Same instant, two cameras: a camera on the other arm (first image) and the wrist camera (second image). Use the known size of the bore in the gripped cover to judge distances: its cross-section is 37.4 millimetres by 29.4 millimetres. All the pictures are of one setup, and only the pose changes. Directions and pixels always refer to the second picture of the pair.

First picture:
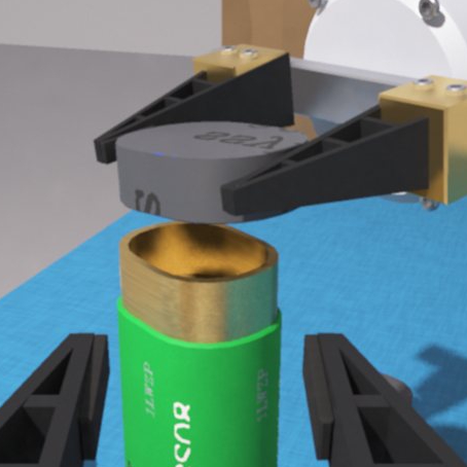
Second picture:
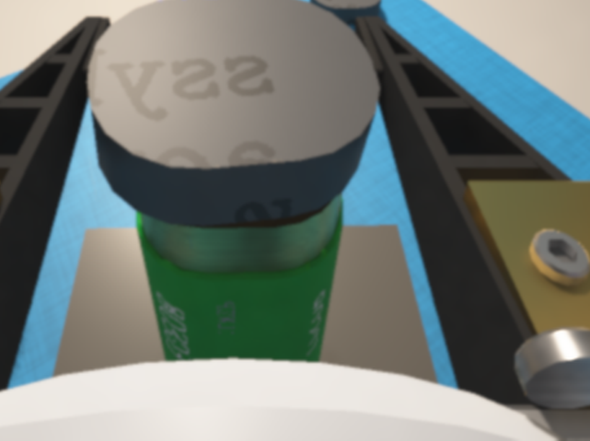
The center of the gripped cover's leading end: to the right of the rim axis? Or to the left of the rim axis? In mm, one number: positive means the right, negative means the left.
-1.3
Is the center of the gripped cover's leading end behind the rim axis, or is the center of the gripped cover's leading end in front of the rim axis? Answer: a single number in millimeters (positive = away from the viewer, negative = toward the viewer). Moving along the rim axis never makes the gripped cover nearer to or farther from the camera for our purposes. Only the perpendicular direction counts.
-3.3
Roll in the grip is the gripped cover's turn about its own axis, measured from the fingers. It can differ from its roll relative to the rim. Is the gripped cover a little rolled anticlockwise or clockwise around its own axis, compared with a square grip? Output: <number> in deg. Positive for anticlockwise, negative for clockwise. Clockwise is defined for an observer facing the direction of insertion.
8
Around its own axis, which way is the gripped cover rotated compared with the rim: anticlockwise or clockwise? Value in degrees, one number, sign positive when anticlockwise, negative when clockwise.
8
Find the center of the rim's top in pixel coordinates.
(238, 148)
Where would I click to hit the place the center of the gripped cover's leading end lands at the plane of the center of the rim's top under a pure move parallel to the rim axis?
(231, 165)

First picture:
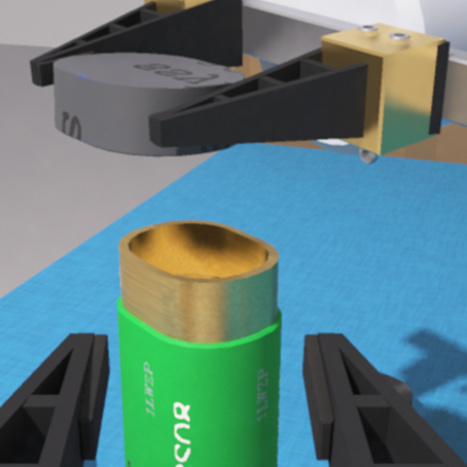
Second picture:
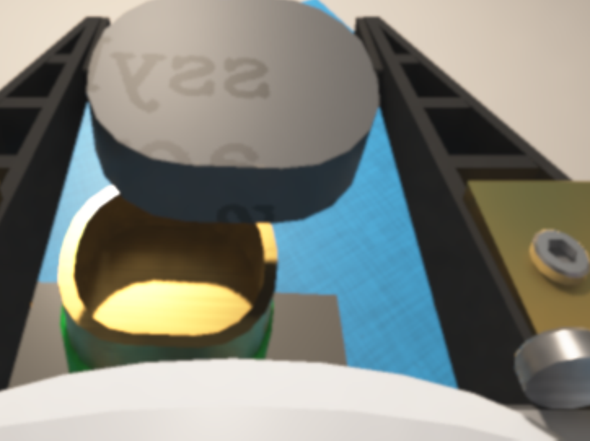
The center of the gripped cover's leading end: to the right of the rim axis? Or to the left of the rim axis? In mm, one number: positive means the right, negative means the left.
7.9
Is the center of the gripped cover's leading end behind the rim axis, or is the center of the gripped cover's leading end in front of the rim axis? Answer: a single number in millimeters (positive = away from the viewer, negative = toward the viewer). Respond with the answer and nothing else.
6.8
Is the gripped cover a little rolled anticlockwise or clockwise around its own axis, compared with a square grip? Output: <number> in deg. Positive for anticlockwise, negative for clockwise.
0
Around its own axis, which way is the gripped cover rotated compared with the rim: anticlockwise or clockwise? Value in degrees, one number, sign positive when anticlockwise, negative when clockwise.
0
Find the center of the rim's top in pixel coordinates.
(171, 252)
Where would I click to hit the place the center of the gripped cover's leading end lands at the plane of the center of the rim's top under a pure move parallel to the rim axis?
(218, 217)
